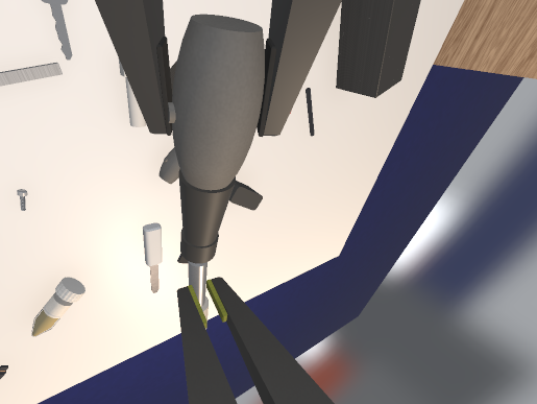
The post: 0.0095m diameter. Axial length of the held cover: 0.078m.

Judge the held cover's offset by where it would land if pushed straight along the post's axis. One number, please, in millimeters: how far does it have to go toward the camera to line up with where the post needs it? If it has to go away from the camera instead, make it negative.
-4 mm
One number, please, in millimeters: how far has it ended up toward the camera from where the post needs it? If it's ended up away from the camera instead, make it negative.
+4 mm
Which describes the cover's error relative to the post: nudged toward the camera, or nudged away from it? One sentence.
It's nudged toward the camera.
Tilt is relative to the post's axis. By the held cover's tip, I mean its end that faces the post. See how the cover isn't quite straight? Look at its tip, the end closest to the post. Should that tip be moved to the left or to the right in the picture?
Right
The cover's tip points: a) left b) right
a
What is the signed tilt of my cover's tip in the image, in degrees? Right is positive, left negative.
-4°
